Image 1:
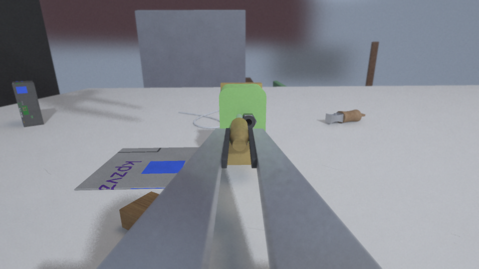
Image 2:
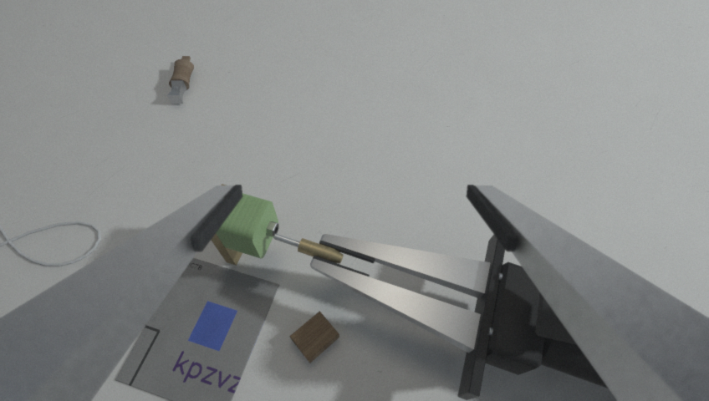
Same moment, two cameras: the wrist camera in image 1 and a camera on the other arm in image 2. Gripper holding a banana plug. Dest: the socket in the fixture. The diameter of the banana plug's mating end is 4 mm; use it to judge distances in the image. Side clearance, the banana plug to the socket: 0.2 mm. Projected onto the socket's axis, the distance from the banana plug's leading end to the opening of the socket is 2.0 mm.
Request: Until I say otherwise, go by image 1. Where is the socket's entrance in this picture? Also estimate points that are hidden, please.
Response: (248, 122)
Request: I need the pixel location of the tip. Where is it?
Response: (239, 116)
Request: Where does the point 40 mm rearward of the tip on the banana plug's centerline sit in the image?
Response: (239, 139)
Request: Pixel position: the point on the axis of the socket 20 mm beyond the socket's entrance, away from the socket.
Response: (250, 131)
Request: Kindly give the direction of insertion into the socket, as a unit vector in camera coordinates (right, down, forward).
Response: [-0.02, -0.30, 0.95]
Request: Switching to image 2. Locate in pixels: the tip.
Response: (274, 236)
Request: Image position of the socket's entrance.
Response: (276, 230)
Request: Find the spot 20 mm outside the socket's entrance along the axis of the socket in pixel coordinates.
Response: (304, 238)
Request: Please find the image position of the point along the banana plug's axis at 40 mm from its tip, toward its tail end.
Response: (332, 255)
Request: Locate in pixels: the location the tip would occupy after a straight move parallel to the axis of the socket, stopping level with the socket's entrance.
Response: (271, 235)
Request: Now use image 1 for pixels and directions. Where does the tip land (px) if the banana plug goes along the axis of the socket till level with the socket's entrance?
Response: (239, 116)
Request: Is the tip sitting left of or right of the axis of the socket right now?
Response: Left
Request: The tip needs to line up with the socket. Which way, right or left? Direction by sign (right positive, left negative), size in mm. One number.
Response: +5.9
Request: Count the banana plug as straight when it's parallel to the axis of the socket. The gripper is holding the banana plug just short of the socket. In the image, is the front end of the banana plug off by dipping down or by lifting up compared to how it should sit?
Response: up
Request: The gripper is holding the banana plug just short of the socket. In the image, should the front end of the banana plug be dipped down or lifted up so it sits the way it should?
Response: down
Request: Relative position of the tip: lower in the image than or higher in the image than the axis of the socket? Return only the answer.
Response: Higher
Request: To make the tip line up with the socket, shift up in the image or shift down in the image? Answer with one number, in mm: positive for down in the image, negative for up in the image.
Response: +4.1
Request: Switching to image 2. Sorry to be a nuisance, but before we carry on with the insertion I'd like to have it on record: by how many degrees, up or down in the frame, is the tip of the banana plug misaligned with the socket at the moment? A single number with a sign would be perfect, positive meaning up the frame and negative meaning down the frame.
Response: +2°
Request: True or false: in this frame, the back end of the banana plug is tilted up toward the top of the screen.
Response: False
